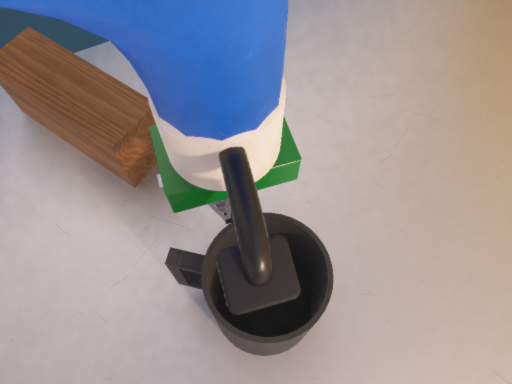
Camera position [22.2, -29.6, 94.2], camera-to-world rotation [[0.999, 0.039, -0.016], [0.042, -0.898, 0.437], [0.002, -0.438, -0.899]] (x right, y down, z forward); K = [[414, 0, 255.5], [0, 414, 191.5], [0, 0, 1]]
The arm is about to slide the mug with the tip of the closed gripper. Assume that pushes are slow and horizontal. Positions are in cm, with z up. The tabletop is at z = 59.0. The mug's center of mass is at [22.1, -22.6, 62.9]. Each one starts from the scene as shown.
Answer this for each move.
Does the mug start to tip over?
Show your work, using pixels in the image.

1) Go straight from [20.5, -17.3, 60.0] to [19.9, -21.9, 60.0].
Center of mass: [257, 289]
Path: [240, 236] to [230, 288]
The push is 1.0 cm up, and the edge of the base is 4.4 cm past the center of mass.
Tipping takes table friction over about 4.4, and most tables have less.
Answer: No.

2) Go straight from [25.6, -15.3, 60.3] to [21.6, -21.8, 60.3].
Center of mass: [257, 289]
Path: [299, 215] to [251, 287]
The push is 1.3 cm up, and the edge of the base is 3.9 cm past the center of mass.
Tipping takes table friction over about 3.0, and most tables have less.
Answer: No.

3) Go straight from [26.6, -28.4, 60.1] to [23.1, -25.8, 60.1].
Center of mass: [257, 289]
Path: [314, 378] to [268, 339]
The push is 1.1 cm up, and the edge of the base is 3.6 cm past the center of mass.
Tipping takes table friction over about 3.3, and most tables have less.
Answer: No.
